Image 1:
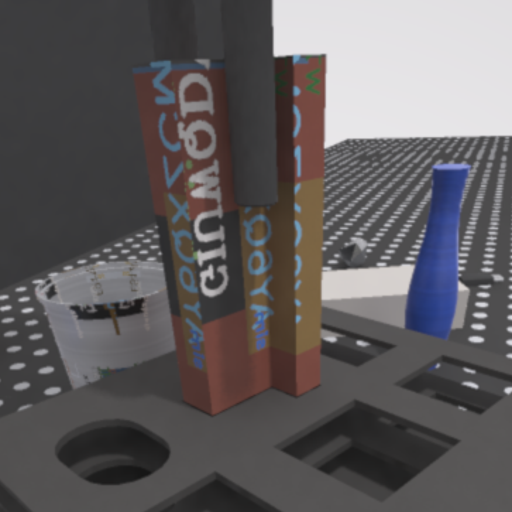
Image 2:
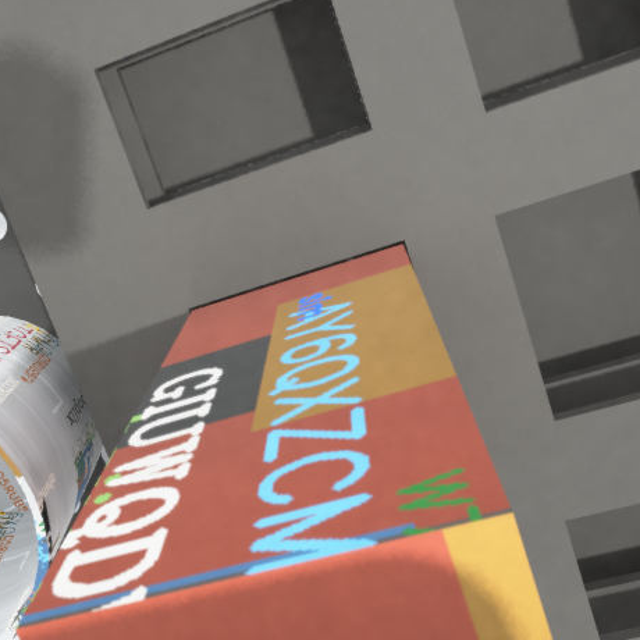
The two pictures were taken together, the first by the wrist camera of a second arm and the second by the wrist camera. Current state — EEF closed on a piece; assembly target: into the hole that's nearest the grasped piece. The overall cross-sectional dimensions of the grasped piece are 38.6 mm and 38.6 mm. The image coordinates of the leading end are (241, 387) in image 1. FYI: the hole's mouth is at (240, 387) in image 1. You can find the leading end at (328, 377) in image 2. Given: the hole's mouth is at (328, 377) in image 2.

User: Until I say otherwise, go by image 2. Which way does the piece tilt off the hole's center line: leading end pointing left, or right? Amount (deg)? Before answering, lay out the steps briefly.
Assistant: Leading end at (328, 377)
50 mm back along its center line: (328, 526)
If it were straight, that would be at (329, 526)
The difference has a component of 1.0 px left
At about 8.34 px/mm, that's 1.0 / 8.34 = 0.1 mm
Its tail end leans asin(0.1 / 50) = 0° that way
Answer: 0 degrees

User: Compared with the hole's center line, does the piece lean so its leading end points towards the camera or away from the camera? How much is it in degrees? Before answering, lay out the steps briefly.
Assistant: Leading end at (328, 377)
50 mm back along its center line: (328, 526)
If it were straight, that would be at (329, 526)
The difference has a component of 0.0 px away from the camera
At about 7.34 px/mm, that's 0.0 / 7.34 = 0.0 mm
Its tail end leans asin(0.0 / 50) = 0° that way
Answer: 0 degrees

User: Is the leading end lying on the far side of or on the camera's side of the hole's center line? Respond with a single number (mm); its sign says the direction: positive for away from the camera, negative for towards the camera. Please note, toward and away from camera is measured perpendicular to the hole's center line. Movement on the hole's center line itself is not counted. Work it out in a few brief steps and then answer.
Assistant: Image 2: leading end at (328, 377), hole at (328, 377)
Image 1: leading end at (241, 387), hole at (240, 387)
Let g be the gap along the axis, d the offset away from image 2's camera, and s the offset to the right in image 2
s ≈ 0.1 mm
In image 2 it looks 0.0 mm out along the axis: 0.36 g + 0.93 d = 0.0
In image 1 it looks 0.2 mm out along the axis: 0.9 g - 0.17 d - 0.41 s = 0.2
Solving: g = 0.2 mm, d = -0.1 mm
Answer: -0.1

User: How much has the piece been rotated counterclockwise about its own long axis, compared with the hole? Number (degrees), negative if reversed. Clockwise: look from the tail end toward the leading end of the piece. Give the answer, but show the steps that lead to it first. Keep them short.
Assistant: Across its leading end, its midline runs from (228, 406) to (435, 347)
Matched to the hole, that would run from (228, 406) to (435, 347)
So it's rolled about 0°
Answer: 0
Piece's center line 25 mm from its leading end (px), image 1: (235, 315)
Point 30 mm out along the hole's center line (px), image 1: (234, 300)
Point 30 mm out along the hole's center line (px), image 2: (328, 452)
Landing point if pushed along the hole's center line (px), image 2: (328, 377)
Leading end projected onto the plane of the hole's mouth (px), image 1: (241, 387)

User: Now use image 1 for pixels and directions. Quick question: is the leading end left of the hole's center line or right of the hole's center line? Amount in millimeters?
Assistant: 0.1 mm right
